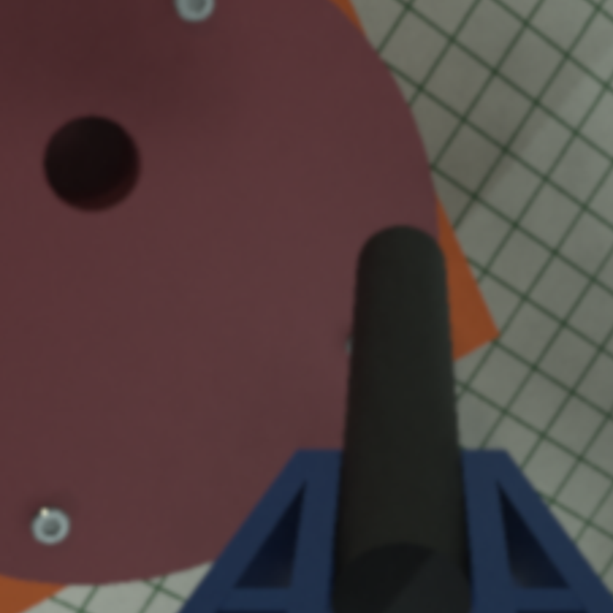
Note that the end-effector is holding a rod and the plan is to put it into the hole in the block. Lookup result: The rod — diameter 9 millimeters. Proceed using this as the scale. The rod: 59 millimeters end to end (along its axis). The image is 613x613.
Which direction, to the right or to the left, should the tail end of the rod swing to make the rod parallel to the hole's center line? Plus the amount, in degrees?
20° right

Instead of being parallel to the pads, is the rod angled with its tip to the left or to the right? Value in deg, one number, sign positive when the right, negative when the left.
0

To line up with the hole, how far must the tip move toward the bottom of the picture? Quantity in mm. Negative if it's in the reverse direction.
-6.7

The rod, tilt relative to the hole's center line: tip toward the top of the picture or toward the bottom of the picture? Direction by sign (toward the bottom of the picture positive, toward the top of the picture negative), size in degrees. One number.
-7
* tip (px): (401, 267)
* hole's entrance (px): (92, 163)
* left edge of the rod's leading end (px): (356, 266)
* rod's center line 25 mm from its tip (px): (401, 375)
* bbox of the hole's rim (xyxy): [44, 116, 139, 210]
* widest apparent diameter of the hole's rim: 96 px
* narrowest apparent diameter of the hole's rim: 94 px
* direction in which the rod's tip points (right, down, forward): [0.00, -0.42, 0.91]
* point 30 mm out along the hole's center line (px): (141, 218)

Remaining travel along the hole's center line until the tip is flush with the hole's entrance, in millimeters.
Hard to tell when looking along the axis: about 25 to 44 mm. A side view would help.
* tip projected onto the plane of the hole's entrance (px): (313, 207)
